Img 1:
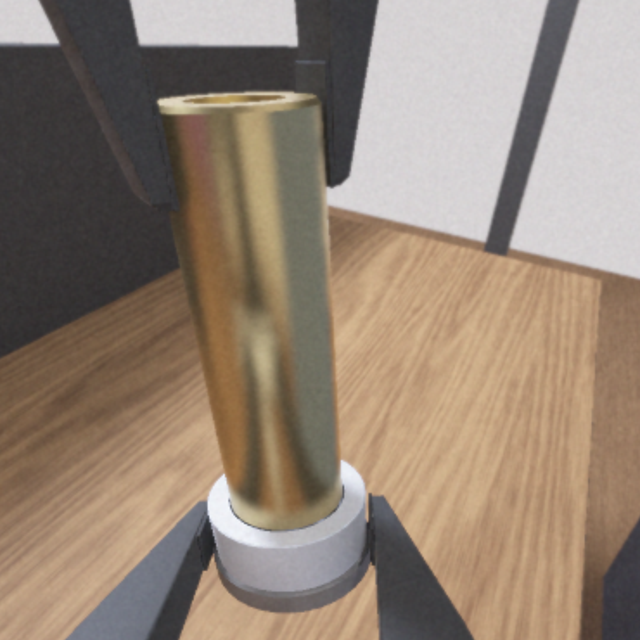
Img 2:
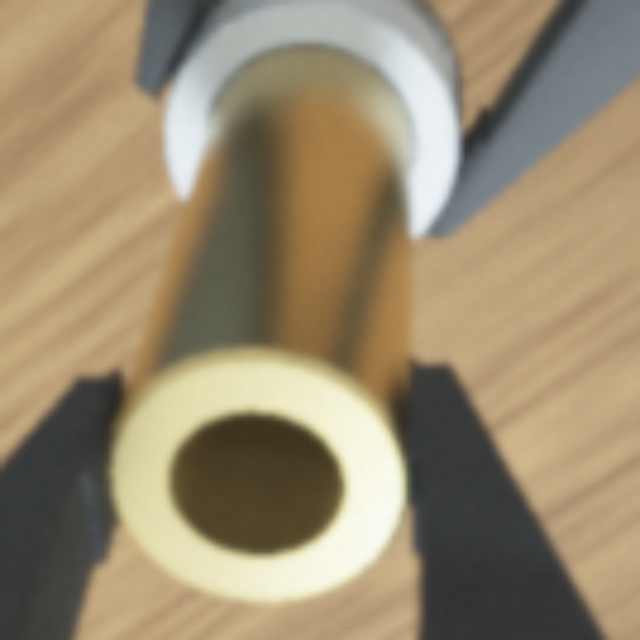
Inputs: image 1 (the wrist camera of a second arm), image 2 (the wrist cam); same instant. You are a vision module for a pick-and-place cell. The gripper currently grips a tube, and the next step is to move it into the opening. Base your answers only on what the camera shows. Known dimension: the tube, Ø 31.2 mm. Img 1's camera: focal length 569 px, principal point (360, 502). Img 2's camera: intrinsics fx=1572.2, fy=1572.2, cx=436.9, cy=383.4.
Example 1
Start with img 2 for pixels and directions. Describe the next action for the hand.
It's lined up and straight, so guide it straight in.
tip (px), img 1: (286, 492)
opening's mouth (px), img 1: (287, 493)
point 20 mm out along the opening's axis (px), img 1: (278, 432)
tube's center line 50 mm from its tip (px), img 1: (263, 317)
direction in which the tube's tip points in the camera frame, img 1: [0.02, 0.78, 0.63]
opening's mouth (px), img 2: (311, 145)
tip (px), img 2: (311, 146)
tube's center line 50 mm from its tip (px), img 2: (286, 301)
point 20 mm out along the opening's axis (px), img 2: (302, 200)
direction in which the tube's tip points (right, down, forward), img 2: [-0.01, -0.51, 0.86]
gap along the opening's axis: 0.2 mm
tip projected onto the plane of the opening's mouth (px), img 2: (311, 145)
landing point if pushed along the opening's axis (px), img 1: (287, 493)
